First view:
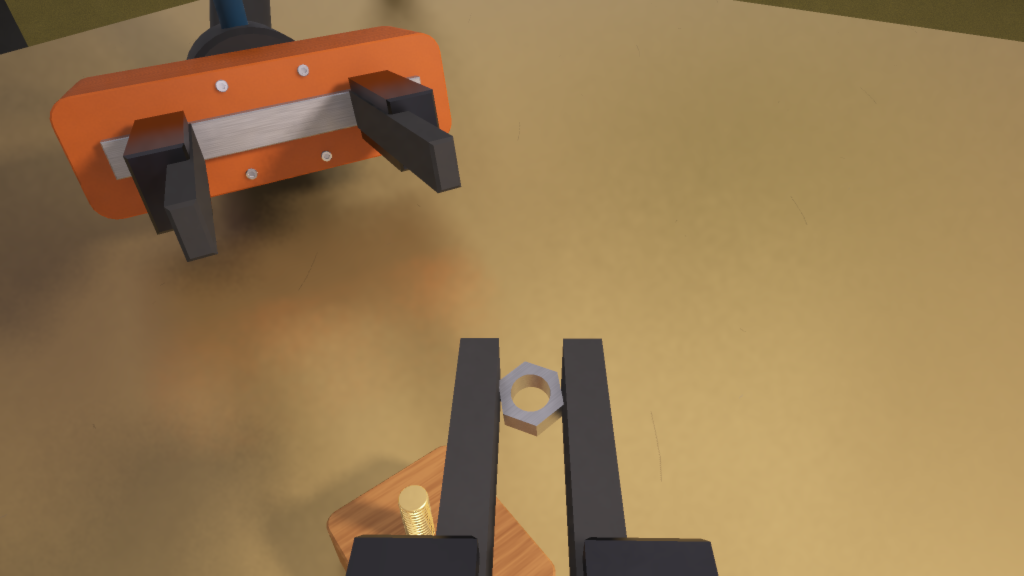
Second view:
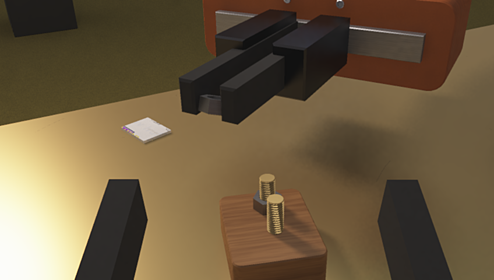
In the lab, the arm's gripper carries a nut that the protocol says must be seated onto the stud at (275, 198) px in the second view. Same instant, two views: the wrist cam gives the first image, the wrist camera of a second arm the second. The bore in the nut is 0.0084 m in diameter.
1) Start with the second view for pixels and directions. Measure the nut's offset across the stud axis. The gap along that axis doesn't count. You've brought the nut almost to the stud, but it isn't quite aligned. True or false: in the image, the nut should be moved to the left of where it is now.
False
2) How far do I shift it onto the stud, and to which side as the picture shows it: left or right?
26.6 mm to the right
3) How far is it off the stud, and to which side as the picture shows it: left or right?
26.6 mm to the left
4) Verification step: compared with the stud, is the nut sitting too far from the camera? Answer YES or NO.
YES
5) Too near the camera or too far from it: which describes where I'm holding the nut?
Too far from it.
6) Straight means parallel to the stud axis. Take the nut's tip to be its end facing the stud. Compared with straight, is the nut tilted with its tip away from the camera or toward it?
It's tilted with its tip toward the camera.
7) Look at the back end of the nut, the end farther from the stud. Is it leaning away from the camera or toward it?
Away
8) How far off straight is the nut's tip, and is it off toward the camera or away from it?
15°, toward the camera
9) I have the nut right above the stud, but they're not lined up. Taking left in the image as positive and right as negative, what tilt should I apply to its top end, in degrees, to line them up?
10°
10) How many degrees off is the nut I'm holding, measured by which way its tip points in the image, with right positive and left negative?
-10°
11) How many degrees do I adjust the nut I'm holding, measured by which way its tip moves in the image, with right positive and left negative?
10°
